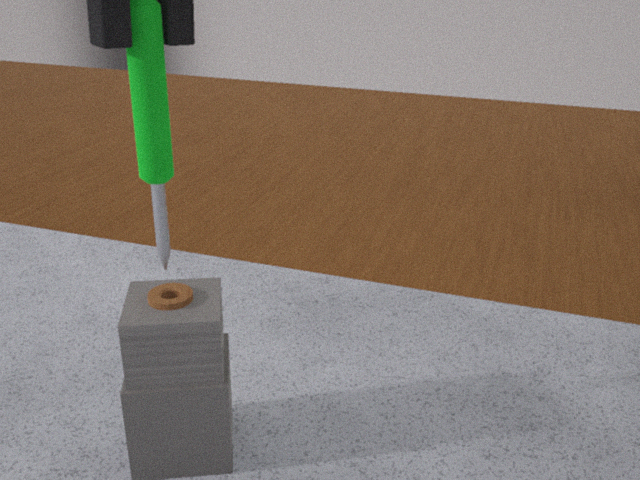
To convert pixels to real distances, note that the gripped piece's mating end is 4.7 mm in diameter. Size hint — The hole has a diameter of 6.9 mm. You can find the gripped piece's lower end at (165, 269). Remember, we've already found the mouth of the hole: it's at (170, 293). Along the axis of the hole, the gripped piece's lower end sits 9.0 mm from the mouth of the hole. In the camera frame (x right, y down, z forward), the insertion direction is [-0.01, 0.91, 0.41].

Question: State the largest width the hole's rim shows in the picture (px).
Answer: 19 px
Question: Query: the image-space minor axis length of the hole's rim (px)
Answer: 9 px
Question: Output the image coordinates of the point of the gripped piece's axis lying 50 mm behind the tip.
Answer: (153, 135)
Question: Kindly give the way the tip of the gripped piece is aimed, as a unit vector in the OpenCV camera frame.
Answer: [-0.01, 0.91, 0.41]
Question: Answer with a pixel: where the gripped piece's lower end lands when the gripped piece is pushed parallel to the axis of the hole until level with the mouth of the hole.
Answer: (167, 291)
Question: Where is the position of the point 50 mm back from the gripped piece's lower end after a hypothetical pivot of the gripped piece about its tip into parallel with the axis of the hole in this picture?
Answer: (153, 135)
